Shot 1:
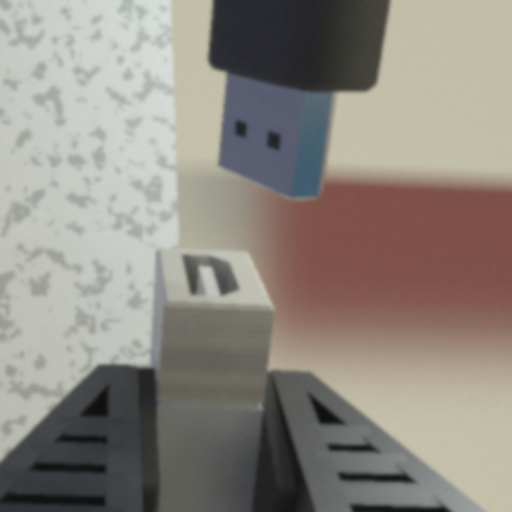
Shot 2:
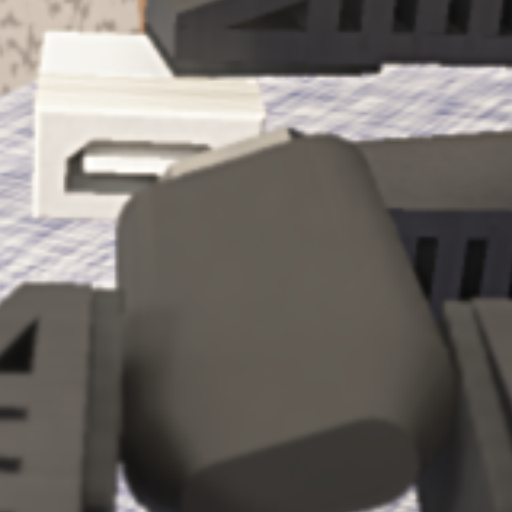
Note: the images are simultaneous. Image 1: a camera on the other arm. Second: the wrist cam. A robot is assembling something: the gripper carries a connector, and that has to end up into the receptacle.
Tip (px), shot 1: (273, 182)
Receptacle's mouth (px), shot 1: (210, 274)
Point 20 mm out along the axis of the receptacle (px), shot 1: (227, 66)
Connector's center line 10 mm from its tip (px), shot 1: (287, 66)
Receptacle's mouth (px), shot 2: (148, 169)
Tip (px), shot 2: (235, 168)
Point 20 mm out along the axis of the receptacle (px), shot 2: (151, 260)
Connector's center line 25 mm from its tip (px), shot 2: (261, 294)
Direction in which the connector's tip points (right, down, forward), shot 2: [-0.04, -0.47, 0.88]
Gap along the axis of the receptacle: 10.8 mm
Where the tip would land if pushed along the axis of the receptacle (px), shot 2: (228, 124)
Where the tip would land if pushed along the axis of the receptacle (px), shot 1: (260, 295)
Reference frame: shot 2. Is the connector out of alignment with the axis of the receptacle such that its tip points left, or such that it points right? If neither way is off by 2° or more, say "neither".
neither
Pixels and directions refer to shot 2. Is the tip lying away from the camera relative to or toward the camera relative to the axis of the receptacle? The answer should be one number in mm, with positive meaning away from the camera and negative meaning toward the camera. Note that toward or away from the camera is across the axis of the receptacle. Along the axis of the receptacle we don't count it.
-3.3
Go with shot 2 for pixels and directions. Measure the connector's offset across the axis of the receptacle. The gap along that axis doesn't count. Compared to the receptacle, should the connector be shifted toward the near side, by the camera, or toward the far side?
Toward the far side, 3.3 mm.
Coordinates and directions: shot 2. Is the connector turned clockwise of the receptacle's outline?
No.
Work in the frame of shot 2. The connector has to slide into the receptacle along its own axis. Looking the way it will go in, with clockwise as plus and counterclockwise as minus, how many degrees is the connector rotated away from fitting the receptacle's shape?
-21°
